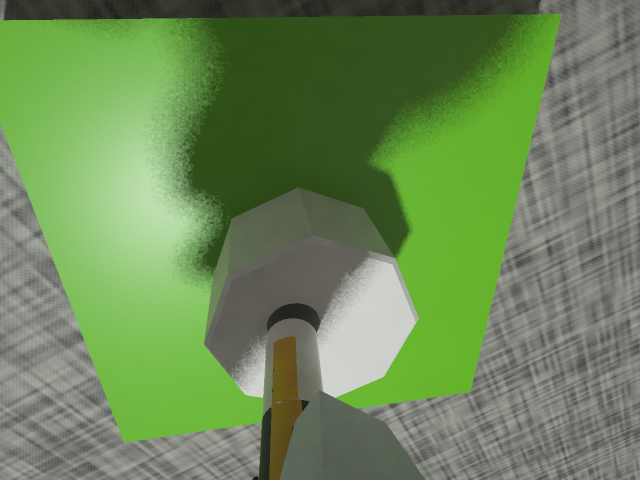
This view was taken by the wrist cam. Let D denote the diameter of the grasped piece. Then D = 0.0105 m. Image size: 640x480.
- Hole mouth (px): [293, 324]
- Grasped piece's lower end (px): [291, 337]
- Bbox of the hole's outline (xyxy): [266, 303, 319, 345]
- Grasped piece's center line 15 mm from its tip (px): [293, 394]
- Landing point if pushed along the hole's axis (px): [291, 331]
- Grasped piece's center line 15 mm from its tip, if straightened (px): [300, 395]

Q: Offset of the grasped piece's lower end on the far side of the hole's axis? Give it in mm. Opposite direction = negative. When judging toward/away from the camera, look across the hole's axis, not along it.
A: 1.7

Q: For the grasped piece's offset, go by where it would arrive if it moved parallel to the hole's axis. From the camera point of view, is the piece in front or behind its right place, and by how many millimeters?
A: Behind, 1.7 mm
